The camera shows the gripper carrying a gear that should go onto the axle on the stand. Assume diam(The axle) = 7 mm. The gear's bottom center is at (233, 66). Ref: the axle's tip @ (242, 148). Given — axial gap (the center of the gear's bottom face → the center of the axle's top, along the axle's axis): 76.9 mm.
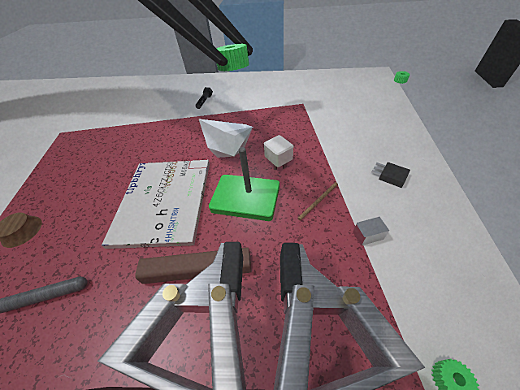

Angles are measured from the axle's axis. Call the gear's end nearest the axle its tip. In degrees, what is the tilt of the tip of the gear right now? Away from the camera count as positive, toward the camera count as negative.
-10.6°
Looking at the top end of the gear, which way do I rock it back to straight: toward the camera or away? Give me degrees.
Toward the camera, 10.6°
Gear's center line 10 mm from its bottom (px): (230, 50)
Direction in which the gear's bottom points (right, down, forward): [0.13, 0.76, 0.64]
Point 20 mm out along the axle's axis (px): (239, 131)
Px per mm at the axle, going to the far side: 0.7
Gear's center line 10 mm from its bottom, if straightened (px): (231, 51)
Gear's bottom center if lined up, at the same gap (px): (228, 65)
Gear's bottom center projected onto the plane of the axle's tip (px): (245, 150)
